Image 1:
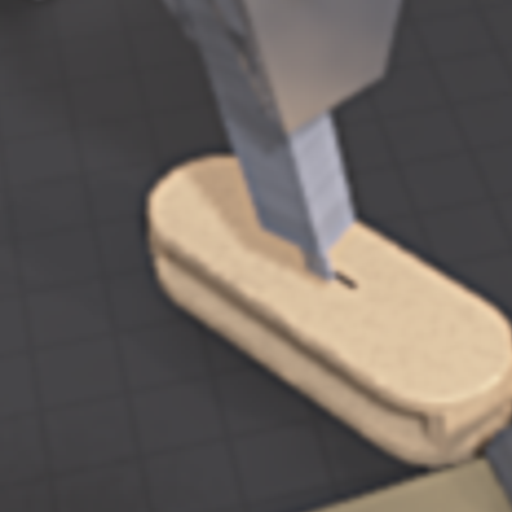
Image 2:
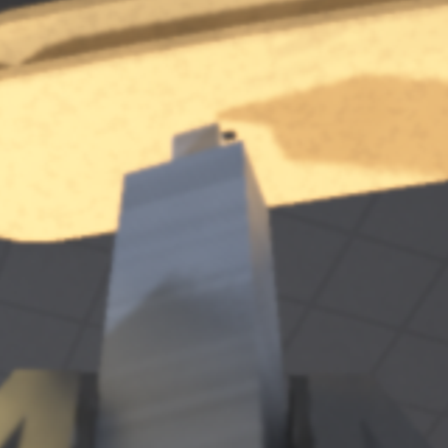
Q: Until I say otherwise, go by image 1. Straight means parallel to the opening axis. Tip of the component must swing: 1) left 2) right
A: 1

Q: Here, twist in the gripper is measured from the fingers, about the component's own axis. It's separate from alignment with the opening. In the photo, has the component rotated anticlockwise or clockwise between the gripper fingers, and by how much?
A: It has rotated 19° anticlockwise between the fingers.

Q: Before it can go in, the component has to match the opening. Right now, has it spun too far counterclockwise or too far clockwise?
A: counterclockwise

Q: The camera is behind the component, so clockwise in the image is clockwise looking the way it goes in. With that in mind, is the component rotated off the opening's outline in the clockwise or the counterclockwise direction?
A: It's rotated off in the counterclockwise direction.

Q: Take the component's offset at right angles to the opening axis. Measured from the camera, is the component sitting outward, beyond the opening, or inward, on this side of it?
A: Inward

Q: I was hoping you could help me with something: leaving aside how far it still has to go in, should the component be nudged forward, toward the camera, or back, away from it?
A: back

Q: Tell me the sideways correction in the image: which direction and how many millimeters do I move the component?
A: Right, 2.9 mm

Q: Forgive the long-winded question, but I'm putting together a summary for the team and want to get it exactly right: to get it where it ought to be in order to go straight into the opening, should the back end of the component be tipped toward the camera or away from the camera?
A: Away

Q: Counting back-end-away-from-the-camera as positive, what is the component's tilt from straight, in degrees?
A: -5 degrees
